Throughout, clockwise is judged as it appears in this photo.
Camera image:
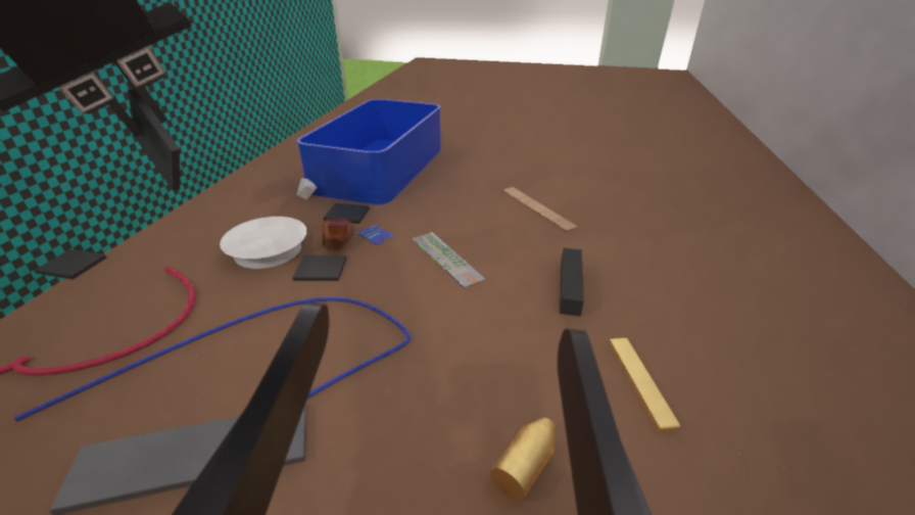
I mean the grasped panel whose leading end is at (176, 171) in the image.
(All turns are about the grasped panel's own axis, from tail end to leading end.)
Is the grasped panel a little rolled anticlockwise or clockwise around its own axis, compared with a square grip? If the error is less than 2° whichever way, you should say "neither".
clockwise
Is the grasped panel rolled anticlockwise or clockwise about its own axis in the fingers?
clockwise
